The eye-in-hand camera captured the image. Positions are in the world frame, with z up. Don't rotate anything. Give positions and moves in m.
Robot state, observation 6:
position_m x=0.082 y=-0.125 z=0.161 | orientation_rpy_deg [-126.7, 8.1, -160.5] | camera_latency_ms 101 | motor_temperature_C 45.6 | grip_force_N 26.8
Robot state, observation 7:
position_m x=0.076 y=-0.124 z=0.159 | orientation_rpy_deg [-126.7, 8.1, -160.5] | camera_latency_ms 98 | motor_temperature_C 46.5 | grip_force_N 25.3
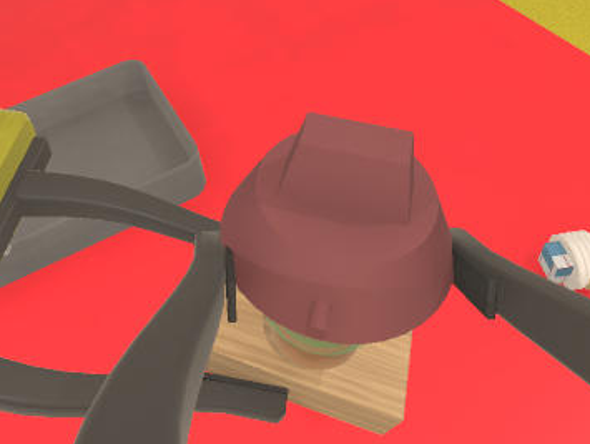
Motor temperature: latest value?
46.5 C
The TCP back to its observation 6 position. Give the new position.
x=0.082 y=-0.125 z=0.161
